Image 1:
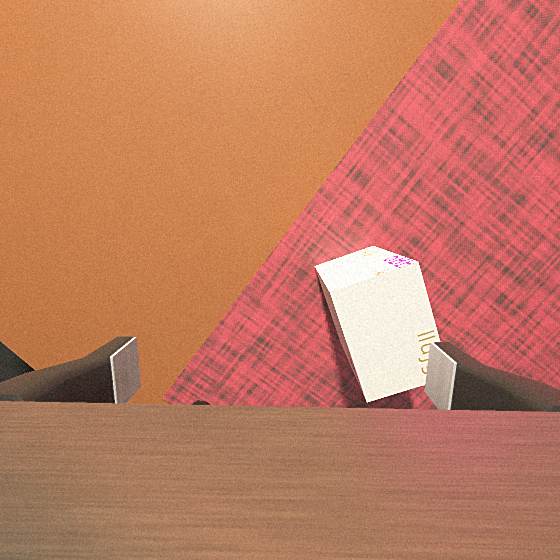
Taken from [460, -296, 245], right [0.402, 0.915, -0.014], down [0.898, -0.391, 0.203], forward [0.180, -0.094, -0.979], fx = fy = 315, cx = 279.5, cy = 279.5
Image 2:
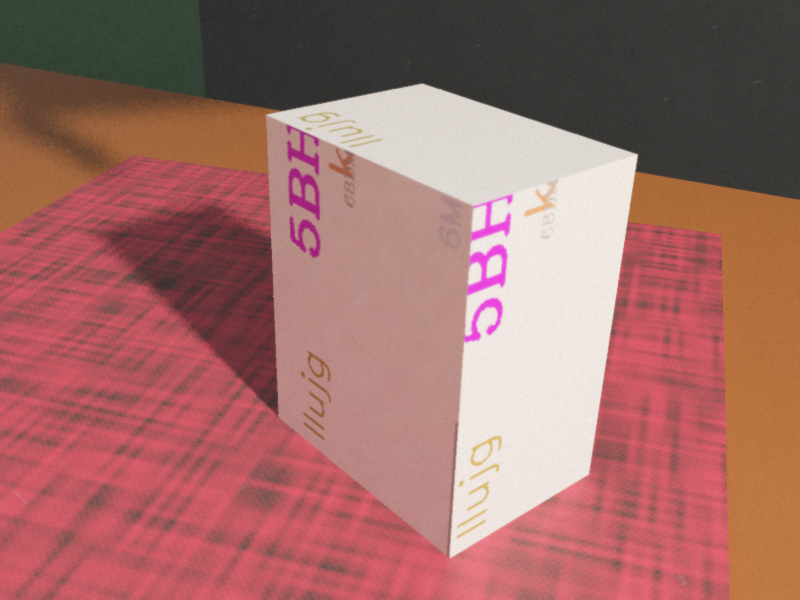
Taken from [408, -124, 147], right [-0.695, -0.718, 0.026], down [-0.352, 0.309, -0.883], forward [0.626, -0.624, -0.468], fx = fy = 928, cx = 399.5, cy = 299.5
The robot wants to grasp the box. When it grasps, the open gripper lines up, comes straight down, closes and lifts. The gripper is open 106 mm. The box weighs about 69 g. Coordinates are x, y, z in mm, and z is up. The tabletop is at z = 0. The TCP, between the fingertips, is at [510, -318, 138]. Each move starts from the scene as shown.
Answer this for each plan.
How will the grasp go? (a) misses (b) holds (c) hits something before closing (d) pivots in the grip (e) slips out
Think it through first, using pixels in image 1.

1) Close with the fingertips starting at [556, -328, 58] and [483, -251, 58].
Open fingertips: [298, 373] and [371, 219]
Their height above the table: 58 mm
Way in: clear.
The fingers overlap it by 26 mm from their tips.
They meet a corner or a slope.
That's too steep for friction to hold.
Answer: e

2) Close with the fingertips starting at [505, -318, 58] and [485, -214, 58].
Open fingertips: [281, 297] and [434, 196]
Their height above the table: 58 mm
Way in: clear.
The fingers overlap it by 26 mm from their tips.
They meet a corner or a slope.
That's too steep for friction to hold.
Answer: e

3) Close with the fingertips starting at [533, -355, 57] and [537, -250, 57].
Open fingertips: [245, 358] and [403, 299]
Their height above the table: 57 mm
Way in: a finger hits the box at [417, 296].
Answer: c

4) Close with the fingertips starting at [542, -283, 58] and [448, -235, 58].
Open fingertips: [355, 329] and [376, 148]
Their height above the table: 58 mm
Way in: a finger hits the box at [384, 347].
Answer: c

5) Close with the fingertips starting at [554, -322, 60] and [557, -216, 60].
Open fingertips: [306, 368] and [469, 309]
Their height above the table: 60 mm
Way in: clear.
The fingers overlap it by 24 mm from their tips.
Width at the pads: 47 mm
Once gripped, the pads press on it head-on.
Weight: about 69 g
Center of mass: [370, 311], 14 mm horizontally from the middle of where it's gripped
The pads can hold that.
Answer: b

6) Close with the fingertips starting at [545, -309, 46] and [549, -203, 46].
Open fingertips: [317, 341] and [472, 283]
Their height above the table: 46 mm
Way in: clear.
The fingers overlap it by 38 mm from their tips.
Width at the pads: 47 mm
Once gripped, the pads press on it head-on.
Weight: about 69 g
Center of mass: [370, 311], 5 mm horizontally from the middle of where it's gripped
The pads can hold that.
Answer: b
